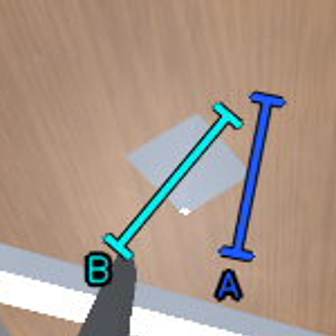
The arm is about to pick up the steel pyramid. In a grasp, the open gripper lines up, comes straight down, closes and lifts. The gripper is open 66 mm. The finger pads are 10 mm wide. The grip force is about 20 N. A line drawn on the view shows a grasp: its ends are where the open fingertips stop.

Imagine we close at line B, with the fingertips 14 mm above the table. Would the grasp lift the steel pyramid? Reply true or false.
false
